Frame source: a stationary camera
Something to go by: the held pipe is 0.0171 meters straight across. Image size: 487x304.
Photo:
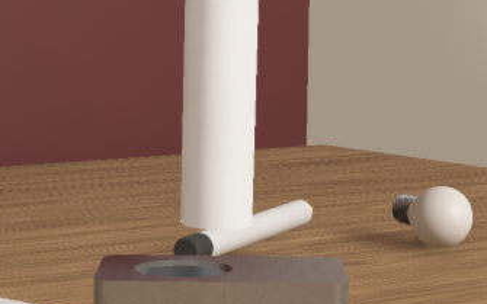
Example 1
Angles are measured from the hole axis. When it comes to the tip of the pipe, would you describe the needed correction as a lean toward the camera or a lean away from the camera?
Toward
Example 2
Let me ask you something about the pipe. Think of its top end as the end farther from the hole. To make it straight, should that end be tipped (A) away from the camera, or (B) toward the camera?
A
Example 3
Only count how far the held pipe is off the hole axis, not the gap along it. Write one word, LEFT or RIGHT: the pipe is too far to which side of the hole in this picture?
RIGHT
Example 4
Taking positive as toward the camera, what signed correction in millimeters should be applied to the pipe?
-5.3 mm
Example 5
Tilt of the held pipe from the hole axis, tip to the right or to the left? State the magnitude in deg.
left, 1°
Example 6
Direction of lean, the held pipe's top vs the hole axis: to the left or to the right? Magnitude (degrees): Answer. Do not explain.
right, 1°
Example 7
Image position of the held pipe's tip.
(216, 222)
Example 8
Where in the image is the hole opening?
(183, 268)
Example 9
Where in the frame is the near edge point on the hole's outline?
(182, 276)
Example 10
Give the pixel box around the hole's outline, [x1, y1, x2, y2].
[139, 260, 227, 276]
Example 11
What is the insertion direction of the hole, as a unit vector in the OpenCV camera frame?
[-0.01, 0.99, 0.15]
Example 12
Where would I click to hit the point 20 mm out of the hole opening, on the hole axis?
(184, 186)
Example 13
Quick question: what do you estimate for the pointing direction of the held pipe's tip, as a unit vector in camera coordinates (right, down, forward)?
[-0.02, 0.98, 0.19]
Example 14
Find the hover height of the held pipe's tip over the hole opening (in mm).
12.0 mm
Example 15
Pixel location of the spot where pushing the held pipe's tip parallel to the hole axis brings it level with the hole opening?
(215, 272)
